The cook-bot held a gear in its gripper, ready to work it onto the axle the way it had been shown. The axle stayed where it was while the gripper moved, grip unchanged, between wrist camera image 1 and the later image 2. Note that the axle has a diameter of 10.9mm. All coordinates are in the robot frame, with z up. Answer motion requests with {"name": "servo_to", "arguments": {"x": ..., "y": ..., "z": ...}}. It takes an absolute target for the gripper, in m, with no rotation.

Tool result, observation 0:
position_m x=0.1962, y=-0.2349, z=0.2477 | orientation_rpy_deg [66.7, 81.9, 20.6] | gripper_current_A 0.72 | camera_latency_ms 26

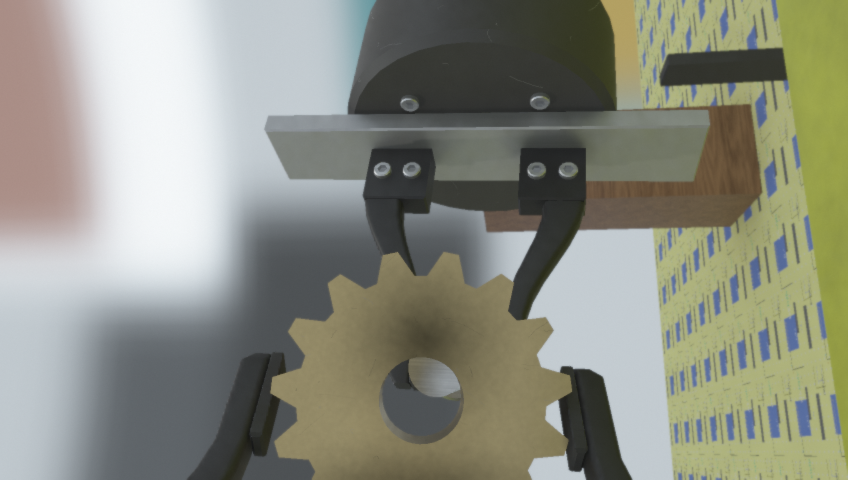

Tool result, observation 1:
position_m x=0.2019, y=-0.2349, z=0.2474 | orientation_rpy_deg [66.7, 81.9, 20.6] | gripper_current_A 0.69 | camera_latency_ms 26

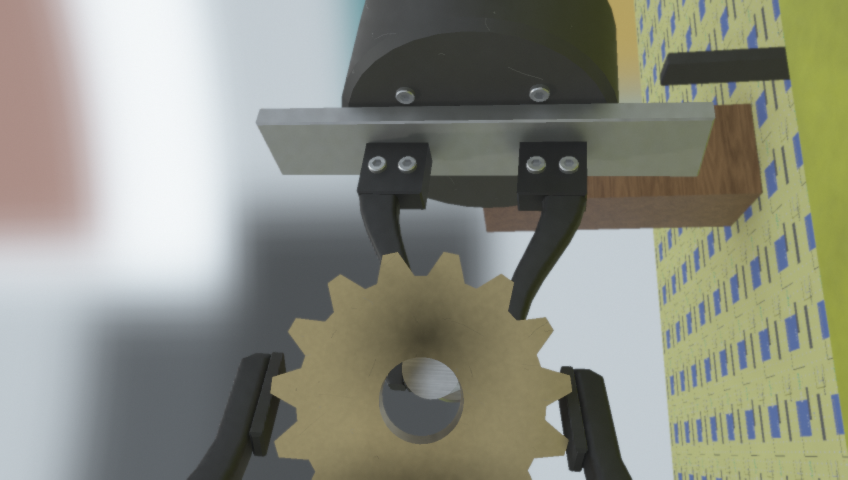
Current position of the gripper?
x=0.2019, y=-0.2349, z=0.2474
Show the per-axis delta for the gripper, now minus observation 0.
x=0.0057, y=0.0000, z=-0.0003
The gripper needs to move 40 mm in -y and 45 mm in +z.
{"name": "servo_to", "arguments": {"x": 0.2019, "y": -0.2749, "z": 0.2924}}
